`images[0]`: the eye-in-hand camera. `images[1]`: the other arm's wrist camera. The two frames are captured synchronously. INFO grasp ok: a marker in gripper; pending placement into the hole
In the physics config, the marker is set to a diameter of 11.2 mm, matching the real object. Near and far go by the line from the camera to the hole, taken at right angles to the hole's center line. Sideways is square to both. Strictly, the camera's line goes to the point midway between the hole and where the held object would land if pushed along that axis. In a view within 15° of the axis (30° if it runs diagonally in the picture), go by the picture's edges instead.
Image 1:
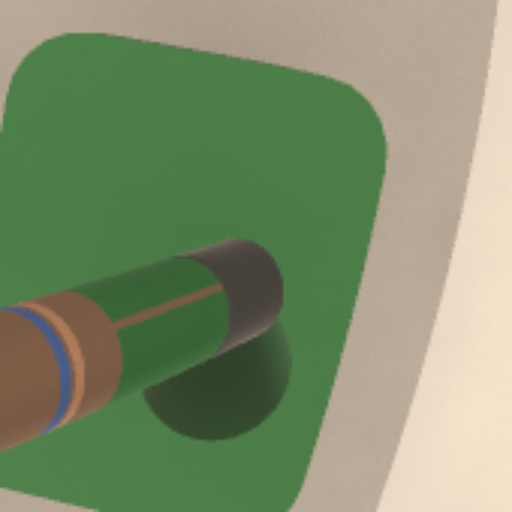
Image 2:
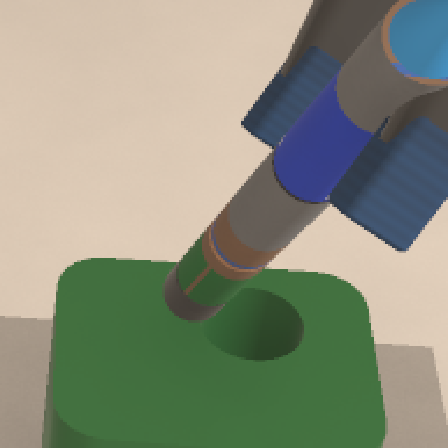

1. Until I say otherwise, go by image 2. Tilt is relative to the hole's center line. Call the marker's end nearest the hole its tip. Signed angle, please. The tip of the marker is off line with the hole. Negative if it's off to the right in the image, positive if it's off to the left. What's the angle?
10°

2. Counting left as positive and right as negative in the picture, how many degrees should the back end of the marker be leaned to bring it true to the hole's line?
10°

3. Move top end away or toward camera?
away

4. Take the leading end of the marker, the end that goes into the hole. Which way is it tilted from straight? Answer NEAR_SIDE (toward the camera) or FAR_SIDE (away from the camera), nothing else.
FAR_SIDE

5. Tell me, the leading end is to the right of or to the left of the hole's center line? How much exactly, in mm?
11.4 mm left

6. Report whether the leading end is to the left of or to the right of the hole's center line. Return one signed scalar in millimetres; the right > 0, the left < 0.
-11.4

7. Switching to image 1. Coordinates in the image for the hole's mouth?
[215, 366]

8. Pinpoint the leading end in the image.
[244, 286]

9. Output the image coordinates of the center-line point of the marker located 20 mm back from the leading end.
[151, 323]

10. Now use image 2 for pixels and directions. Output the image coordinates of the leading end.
[192, 293]

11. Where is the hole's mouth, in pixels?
[251, 323]

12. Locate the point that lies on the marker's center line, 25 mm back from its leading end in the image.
[224, 259]

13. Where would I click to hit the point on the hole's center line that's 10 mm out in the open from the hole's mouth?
[259, 284]

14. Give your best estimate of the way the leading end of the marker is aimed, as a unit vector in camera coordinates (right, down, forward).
[-0.01, 0.26, 0.97]

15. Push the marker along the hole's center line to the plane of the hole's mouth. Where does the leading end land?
[188, 317]

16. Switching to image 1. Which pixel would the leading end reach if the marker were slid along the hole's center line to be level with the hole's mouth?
[239, 274]
